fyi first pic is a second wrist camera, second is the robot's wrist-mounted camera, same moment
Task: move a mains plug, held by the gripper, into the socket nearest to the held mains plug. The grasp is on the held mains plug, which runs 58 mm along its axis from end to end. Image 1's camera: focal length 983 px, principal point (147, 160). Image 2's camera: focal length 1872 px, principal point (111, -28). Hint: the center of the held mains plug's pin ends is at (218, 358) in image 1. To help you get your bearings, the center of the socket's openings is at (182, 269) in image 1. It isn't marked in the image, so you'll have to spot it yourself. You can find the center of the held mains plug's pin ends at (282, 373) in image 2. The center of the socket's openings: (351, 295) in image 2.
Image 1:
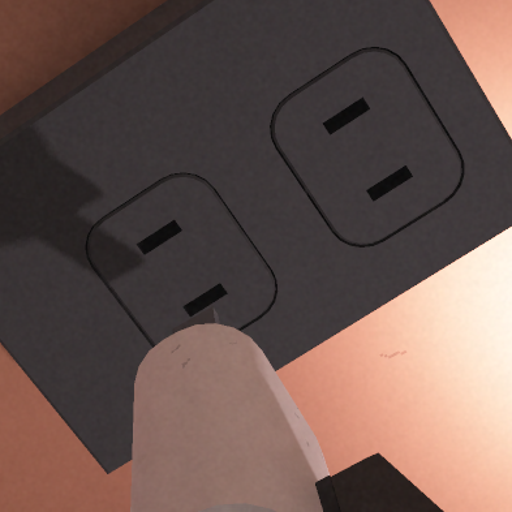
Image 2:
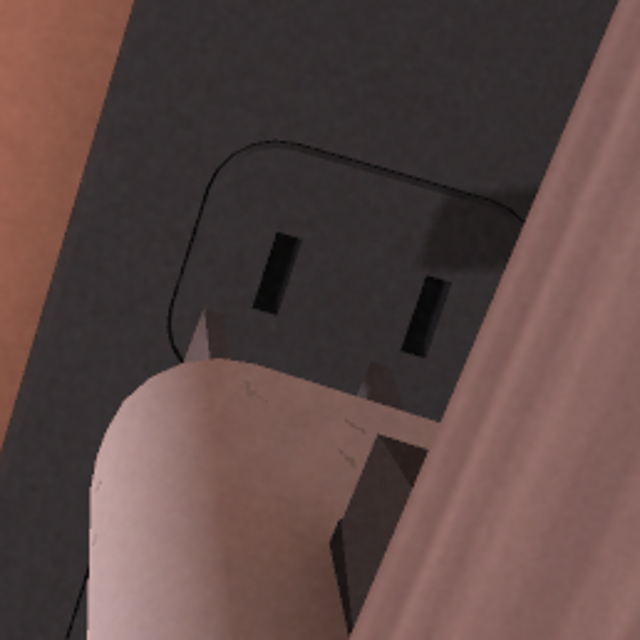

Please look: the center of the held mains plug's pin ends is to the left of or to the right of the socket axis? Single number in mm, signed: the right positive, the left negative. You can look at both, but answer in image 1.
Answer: 2.8
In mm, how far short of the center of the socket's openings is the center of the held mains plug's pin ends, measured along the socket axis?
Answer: 18.9 mm
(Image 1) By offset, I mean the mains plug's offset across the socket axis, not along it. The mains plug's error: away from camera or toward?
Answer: Away from the camera.
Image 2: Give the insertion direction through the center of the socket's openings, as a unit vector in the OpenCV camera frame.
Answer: [0.06, -0.22, 0.97]
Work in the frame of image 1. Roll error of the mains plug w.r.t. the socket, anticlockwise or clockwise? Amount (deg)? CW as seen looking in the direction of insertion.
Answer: Clockwise, 3°
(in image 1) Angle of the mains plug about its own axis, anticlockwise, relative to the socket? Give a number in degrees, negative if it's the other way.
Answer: -3
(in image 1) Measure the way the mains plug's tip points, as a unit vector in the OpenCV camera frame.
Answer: [0.00, -0.24, 0.97]
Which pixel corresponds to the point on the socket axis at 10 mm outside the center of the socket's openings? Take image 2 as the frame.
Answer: (359, 345)
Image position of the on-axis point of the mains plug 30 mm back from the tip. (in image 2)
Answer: (328, 609)
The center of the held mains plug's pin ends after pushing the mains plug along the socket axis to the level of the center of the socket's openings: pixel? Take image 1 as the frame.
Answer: (206, 299)
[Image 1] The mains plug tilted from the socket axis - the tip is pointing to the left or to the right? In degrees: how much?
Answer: Right, 1°
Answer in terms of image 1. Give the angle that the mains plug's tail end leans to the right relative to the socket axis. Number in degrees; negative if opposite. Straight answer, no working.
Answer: -1
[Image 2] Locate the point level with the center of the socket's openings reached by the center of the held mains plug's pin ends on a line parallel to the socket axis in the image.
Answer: (275, 276)
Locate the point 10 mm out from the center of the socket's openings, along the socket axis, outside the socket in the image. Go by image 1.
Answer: (187, 296)
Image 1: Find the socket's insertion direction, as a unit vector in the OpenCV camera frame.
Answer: [-0.03, -0.29, 0.96]
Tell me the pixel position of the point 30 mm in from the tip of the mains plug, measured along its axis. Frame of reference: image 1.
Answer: (238, 478)
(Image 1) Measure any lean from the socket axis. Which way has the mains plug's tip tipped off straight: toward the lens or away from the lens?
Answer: Away from the lens, by 3°.
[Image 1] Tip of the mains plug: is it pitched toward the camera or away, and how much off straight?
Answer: Away, 3°
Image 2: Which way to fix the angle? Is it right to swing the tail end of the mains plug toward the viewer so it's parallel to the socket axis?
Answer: Yes
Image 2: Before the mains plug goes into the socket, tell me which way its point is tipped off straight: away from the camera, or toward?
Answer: Toward
